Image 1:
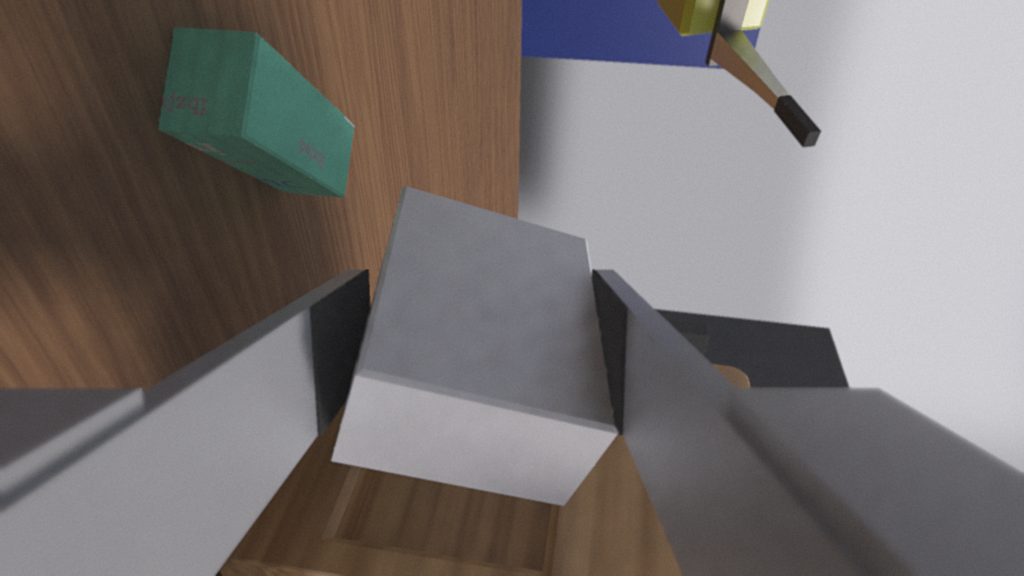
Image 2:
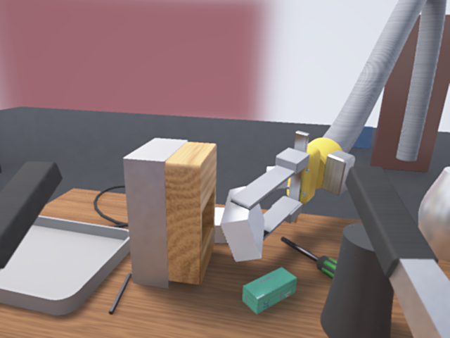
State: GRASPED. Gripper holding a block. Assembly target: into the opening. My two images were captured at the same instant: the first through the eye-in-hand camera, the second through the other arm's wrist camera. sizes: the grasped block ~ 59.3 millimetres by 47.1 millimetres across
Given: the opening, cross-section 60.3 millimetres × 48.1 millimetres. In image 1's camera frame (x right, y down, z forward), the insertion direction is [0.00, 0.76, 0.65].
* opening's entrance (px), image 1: (465, 438)
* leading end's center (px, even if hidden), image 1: (460, 374)
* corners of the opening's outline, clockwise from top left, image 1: (408, 345), (569, 364), (543, 567), (332, 532)
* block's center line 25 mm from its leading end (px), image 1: (494, 297)
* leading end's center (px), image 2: (231, 224)
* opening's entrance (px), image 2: (208, 221)
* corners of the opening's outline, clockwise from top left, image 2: (214, 189), (213, 227), (202, 258), (202, 213)
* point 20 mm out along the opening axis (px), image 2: (227, 223)
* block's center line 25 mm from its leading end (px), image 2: (255, 220)
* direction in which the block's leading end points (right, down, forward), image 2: [-0.93, 0.22, 0.30]
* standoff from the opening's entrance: 24.7 mm
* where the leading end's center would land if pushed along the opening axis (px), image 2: (208, 221)
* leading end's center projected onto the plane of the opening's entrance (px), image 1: (465, 438)
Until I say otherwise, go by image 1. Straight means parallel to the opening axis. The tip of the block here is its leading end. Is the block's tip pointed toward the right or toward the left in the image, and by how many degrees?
Toward the left, 19°
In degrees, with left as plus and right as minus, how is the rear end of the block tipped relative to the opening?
-19°
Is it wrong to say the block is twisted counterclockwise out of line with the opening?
No
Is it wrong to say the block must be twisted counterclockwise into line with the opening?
Yes
